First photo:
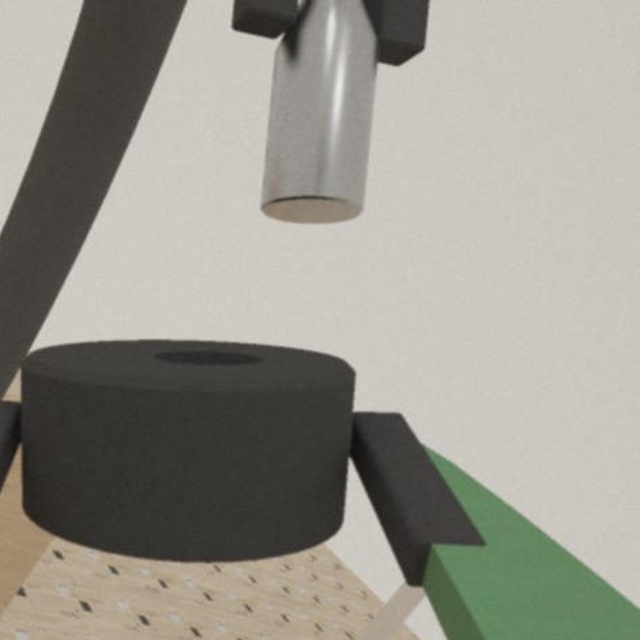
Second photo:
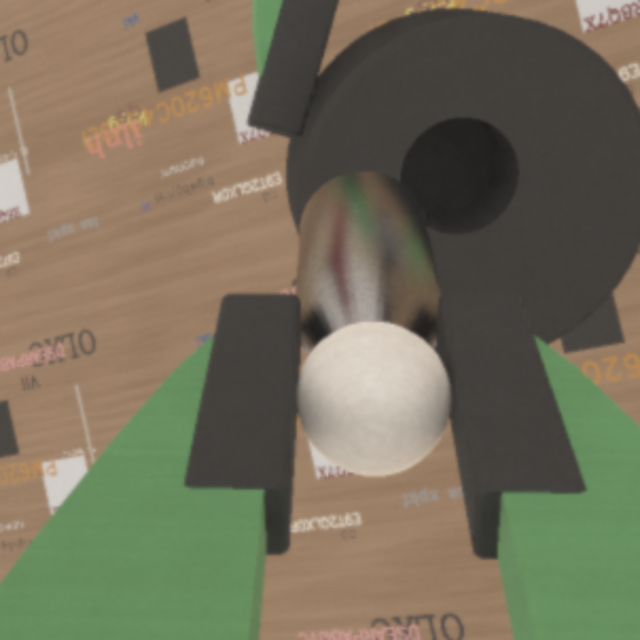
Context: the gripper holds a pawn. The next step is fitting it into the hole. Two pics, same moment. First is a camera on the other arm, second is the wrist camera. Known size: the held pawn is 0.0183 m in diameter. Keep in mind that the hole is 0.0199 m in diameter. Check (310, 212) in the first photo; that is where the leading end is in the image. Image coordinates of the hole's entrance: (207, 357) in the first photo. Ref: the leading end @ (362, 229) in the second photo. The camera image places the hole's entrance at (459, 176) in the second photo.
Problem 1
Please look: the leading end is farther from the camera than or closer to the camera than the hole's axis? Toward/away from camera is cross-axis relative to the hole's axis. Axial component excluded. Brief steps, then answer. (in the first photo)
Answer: The first photo: leading end at (310, 212), hole at (207, 357)
The second photo: leading end at (362, 229), hole at (459, 176)
Let g be the gap along the axis, d the offset away from the first photo's camera, and s the offset to the right in the first photo
s ≈ 16.9 mm
In the first photo it looks 27.0 mm out along the axis: 0.99 g + 0.12 d - 0.01 s = 27.0
In the second photo it looks 14.5 mm across the axis (down is positive): 0.96 d + 0.26 s = 14.5
Solving: g = 26.2 mm, d = 10.5 mm
Final answer: farther
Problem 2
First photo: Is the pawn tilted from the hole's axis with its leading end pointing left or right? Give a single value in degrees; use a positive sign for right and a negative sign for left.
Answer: -2
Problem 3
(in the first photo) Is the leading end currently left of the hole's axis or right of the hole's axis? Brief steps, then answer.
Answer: Leading end at (310, 212), hole at (207, 357)
Gap along the axis ≈ 26.1 mm
Pushed straight in, it lands at (301, 354)
Its miss has a component of 93.4 px right
Scale that way ≈ 5.52 px/mm
Offset = 93.4 / 5.52 = 16.9 mm
Final answer: right
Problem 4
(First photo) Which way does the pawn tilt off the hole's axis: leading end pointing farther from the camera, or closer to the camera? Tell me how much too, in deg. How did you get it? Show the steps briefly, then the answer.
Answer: If it were straight, the pawn would be seen about 94° from end-on
It's seen about 105° from end-on
Its tail end leans 105 - 94 = 11° farther from the camera, so its leading end points closer to the camera
Final answer: closer, 11°
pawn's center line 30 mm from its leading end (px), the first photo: (326, 47)
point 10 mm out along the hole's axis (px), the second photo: (473, 188)
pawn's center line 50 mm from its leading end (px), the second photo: (373, 406)
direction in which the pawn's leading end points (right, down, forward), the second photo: [0.10, -0.43, 0.90]
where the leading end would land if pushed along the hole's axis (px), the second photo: (341, 194)
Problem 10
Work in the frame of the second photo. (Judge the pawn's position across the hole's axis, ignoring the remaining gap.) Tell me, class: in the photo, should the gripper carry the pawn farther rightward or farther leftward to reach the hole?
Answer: It should carry it farther rightward.
